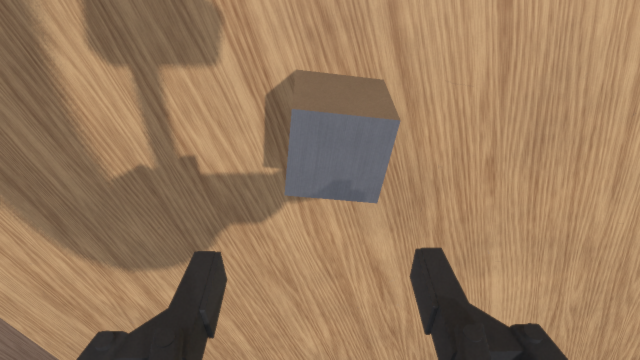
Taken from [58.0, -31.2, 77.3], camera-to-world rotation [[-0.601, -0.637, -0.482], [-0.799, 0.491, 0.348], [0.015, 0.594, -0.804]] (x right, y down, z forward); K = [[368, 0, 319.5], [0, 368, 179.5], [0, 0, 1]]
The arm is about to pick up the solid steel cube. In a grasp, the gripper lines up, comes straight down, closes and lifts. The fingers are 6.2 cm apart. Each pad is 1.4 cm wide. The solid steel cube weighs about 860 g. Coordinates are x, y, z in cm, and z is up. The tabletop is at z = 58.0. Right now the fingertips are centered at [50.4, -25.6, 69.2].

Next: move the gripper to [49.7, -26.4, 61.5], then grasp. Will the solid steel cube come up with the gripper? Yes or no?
Yes

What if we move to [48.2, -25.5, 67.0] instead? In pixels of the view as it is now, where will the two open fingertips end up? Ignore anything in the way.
[271, 251] and [423, 248]

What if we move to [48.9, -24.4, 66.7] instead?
[242, 249] and [390, 247]

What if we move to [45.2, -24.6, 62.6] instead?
[303, 228] and [415, 226]

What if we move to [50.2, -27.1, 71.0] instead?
[254, 295] and [475, 291]
